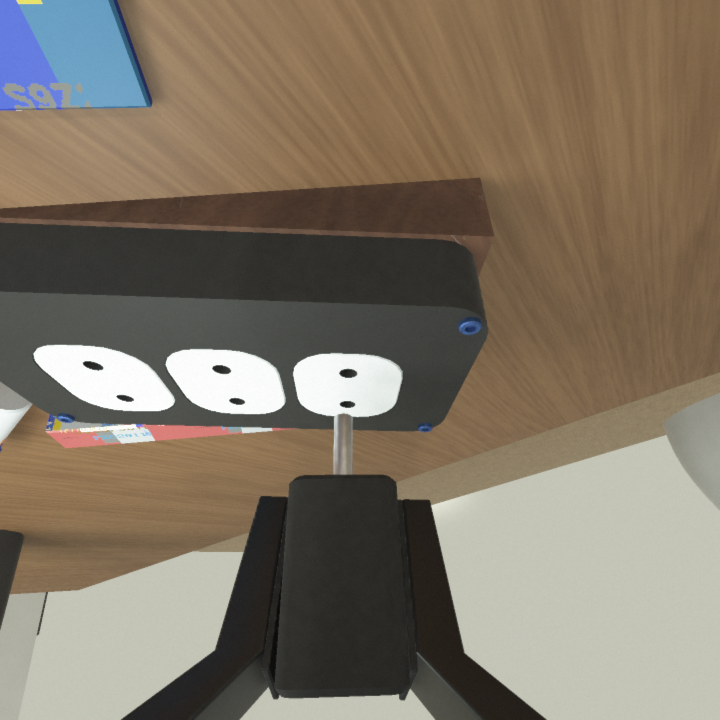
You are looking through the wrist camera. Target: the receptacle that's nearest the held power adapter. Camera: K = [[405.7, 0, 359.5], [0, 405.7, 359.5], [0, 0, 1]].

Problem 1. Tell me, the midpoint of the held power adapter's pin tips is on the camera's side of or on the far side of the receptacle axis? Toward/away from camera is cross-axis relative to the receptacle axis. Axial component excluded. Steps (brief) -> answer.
Tip at (343, 430), receptacle at (347, 390)
Gap along the axis ≈ 14.2 mm
Pushed straight in, it lands at (344, 383)
Its miss has a component of 6.4 px towards the camera
Scale that way ≈ 1.67 px/mm
Offset = 6.4 / 1.67 = 3.8 mm
Answer: Camera's side
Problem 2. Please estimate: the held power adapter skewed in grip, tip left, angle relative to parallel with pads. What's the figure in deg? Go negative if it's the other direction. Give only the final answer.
2
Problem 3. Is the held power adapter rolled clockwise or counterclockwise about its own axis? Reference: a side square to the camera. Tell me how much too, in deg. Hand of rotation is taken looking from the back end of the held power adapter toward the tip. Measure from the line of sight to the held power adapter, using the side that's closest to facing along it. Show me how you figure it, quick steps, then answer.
Across its tip, its midline runs from (335, 430) to (351, 430)
Square to the camera, that would run from (335, 430) to (351, 430)
So it's rolled about 0°
Answer: 0°
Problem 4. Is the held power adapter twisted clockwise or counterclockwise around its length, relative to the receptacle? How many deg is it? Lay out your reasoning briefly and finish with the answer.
Across its tip, its midline runs from (335, 430) to (351, 430)
Matched to the receptacle, that would run from (335, 430) to (351, 430)
So it's rolled about 0°
Answer: 0°
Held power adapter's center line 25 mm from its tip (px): (342, 532)
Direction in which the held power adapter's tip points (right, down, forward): [-0.02, -0.84, 0.54]
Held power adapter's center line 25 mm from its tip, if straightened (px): (339, 532)
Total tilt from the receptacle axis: 2°
